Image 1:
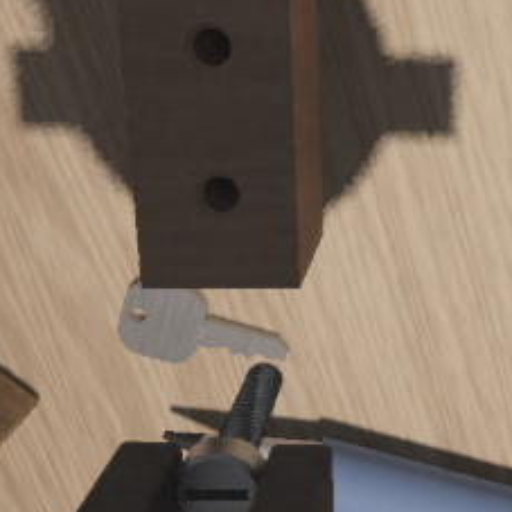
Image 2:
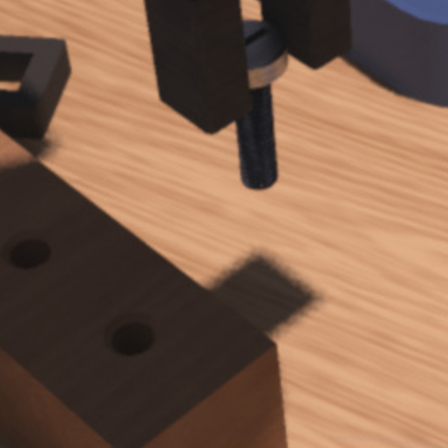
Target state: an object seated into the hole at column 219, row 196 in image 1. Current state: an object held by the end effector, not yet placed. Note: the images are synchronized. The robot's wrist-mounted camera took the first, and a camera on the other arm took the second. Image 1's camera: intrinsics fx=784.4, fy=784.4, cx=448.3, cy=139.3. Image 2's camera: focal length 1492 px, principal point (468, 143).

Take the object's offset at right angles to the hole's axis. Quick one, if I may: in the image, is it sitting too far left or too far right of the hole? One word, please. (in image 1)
right
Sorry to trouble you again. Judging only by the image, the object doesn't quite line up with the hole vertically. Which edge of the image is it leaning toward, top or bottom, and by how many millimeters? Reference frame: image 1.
Bottom, 19 mm
